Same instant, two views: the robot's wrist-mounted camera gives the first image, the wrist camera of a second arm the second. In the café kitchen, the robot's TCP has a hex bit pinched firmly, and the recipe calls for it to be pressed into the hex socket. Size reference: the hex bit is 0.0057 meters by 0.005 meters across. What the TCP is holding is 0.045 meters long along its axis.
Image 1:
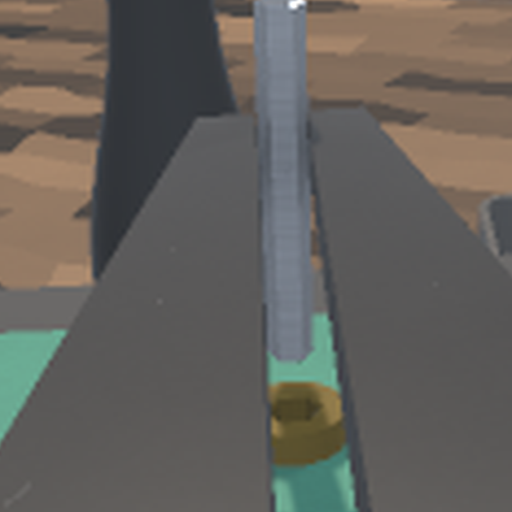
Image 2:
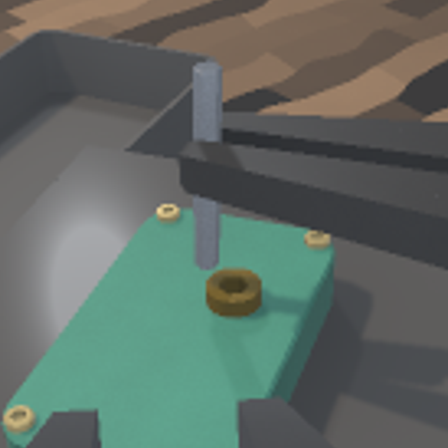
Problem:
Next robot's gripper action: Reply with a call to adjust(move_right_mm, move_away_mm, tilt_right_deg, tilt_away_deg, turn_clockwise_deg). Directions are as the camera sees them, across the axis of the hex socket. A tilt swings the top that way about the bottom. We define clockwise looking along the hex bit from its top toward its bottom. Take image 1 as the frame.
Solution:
adjust(-0.2, -6.4, -1, 2, -1)
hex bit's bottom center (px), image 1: [290, 353]
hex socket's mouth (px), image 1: [292, 407]
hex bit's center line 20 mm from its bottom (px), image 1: [285, 208]
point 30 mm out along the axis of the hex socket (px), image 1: [277, 178]
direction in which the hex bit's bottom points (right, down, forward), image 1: [0.02, 0.95, 0.32]
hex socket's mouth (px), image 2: [233, 284]
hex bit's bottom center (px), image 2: [206, 263]
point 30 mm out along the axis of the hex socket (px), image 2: [229, 165]
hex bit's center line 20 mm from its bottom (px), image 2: [207, 184]
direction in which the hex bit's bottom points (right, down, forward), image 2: [0.00, 0.74, 0.68]
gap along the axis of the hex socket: 4.1 mm
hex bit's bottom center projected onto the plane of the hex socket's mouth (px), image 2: [207, 278]
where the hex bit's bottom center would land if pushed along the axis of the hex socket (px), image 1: [292, 381]
